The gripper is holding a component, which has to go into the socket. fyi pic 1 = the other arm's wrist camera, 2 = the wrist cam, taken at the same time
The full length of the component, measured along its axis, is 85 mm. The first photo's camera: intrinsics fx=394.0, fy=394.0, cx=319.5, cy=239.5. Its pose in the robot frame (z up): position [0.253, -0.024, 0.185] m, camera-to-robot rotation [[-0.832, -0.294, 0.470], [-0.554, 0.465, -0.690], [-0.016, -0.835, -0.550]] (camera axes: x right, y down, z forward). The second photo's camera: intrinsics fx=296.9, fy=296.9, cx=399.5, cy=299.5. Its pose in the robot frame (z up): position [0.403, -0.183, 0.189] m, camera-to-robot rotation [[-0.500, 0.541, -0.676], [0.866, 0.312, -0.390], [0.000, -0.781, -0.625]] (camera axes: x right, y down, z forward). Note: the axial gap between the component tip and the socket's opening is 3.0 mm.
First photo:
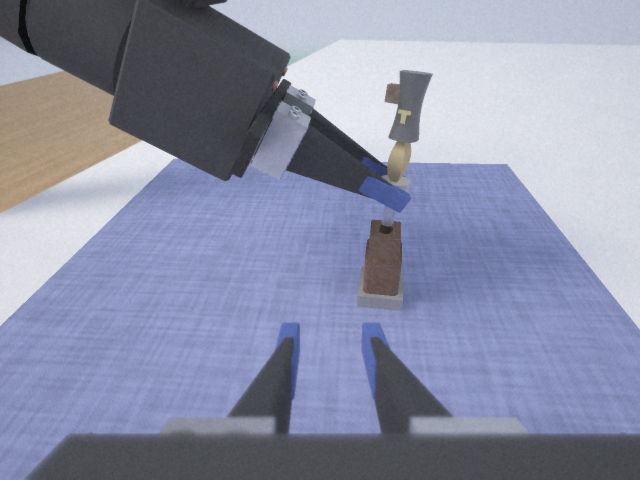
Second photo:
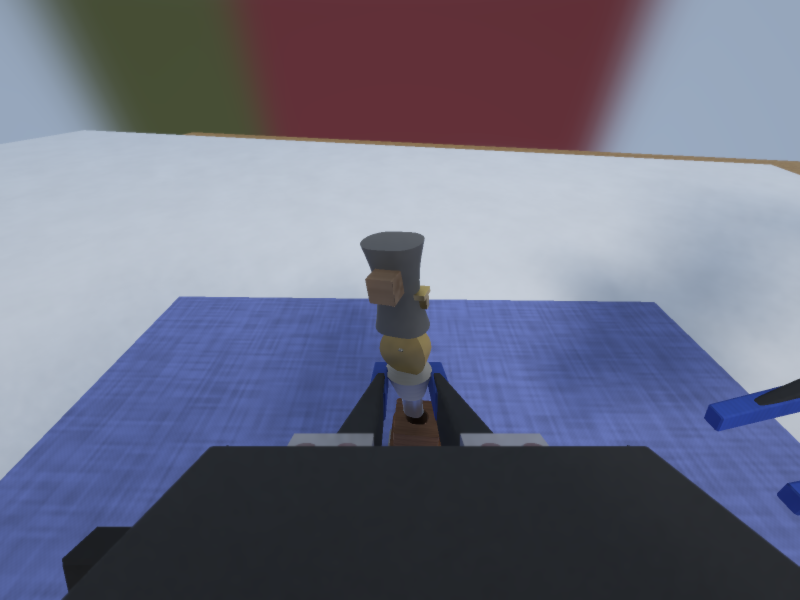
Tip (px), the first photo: [387, 223]
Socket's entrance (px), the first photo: [385, 229]
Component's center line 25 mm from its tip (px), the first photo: [394, 184]
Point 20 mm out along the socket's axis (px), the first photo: [388, 199]
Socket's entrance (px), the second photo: [417, 416]
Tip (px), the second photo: [413, 411]
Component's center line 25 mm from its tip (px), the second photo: [408, 373]
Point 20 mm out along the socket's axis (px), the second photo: [418, 391]
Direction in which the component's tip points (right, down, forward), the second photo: [0.11, 0.84, 0.54]
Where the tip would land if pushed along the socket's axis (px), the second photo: [413, 414]
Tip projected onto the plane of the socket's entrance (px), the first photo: [386, 227]

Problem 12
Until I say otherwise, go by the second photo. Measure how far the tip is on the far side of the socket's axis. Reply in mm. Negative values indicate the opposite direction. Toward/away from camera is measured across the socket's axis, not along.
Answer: 0.6

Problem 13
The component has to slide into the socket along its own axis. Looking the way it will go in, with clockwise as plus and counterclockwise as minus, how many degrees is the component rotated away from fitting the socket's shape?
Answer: +15°

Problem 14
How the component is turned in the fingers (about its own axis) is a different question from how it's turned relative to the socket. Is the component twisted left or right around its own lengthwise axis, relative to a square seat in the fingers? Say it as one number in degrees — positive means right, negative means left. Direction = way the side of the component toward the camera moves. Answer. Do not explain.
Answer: -21

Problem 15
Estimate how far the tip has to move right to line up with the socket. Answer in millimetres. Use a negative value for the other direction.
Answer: 1.8

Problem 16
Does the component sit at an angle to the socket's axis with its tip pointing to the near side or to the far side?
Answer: Near side

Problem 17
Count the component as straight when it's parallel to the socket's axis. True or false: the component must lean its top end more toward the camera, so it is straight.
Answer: True

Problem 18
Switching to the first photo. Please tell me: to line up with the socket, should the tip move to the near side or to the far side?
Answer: Near side

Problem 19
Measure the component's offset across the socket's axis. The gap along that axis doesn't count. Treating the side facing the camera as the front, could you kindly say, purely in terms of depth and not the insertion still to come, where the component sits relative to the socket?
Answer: Behind it
